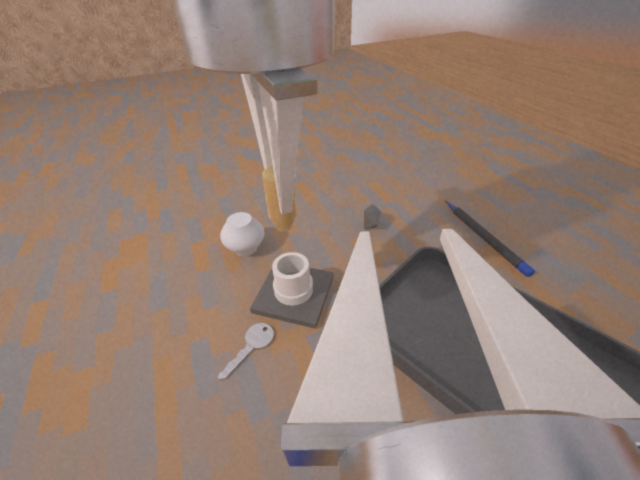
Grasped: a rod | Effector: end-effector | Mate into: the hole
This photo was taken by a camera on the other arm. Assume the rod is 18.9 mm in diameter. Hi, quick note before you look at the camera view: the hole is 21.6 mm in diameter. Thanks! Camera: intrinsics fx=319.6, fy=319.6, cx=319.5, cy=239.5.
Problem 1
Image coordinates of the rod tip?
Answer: (284, 227)
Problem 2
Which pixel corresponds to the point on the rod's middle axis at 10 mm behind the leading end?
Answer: (282, 215)
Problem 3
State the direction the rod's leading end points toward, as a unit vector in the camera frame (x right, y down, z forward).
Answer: [0.02, 0.75, 0.66]
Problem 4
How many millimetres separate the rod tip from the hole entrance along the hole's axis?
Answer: 38.5 mm
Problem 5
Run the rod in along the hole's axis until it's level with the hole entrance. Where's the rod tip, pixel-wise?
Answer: (289, 265)
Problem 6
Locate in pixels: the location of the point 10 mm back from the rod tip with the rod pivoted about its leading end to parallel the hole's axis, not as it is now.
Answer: (282, 215)
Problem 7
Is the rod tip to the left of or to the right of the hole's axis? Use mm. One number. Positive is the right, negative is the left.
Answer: -1.1
